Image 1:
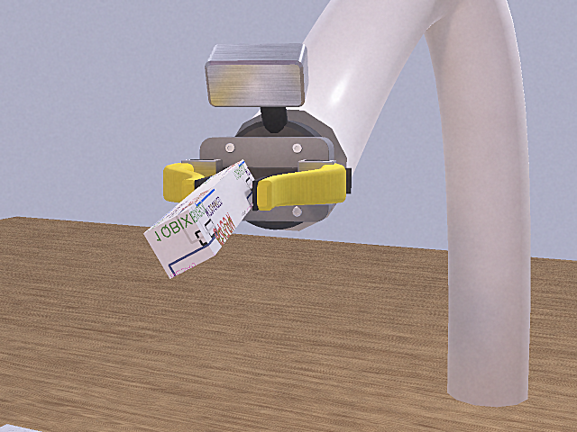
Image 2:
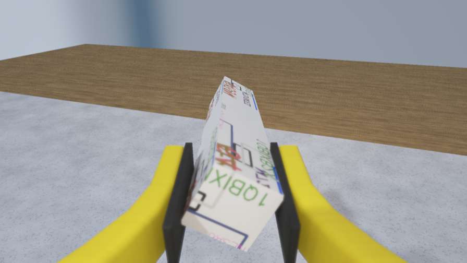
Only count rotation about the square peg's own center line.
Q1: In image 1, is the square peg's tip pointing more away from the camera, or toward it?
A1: Toward
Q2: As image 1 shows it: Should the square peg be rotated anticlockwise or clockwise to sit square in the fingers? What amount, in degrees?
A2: Clockwise, 28 degrees
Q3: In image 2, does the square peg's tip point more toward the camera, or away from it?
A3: Away
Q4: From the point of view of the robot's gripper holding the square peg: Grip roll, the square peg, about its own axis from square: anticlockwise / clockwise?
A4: Clockwise
